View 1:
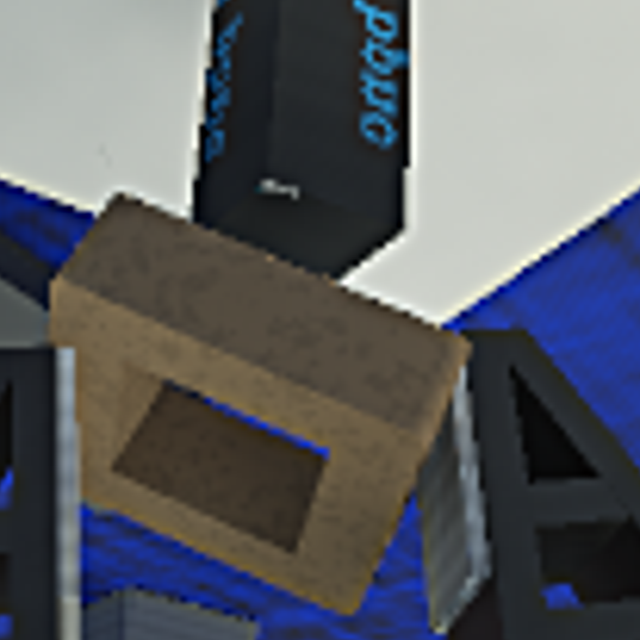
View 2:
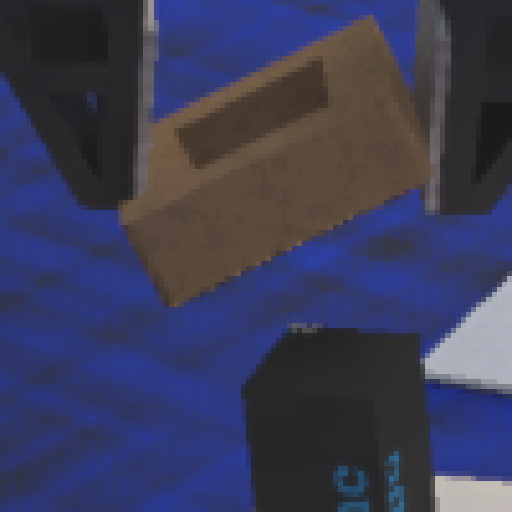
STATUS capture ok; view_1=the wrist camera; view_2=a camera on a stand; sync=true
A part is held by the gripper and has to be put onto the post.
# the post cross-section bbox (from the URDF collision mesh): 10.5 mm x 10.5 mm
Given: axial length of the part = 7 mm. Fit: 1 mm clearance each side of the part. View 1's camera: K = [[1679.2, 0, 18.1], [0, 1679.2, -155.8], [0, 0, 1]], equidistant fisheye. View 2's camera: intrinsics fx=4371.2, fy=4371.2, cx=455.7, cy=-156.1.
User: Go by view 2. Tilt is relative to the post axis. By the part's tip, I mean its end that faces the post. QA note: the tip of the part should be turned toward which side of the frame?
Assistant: Left
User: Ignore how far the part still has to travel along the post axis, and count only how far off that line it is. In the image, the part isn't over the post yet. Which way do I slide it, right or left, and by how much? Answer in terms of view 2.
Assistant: Right, 2 mm
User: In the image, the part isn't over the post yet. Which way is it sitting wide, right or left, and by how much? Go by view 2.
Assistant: Left, 2 mm
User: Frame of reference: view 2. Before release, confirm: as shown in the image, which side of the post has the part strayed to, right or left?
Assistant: Left
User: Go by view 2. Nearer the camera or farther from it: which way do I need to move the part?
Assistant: Nearer the camera.
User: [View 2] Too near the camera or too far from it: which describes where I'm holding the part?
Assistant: Too far from it.
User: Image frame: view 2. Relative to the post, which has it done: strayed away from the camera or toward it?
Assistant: away
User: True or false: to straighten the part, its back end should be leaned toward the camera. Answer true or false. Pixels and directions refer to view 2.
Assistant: true
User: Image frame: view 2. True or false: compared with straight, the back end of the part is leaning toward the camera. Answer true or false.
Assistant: false
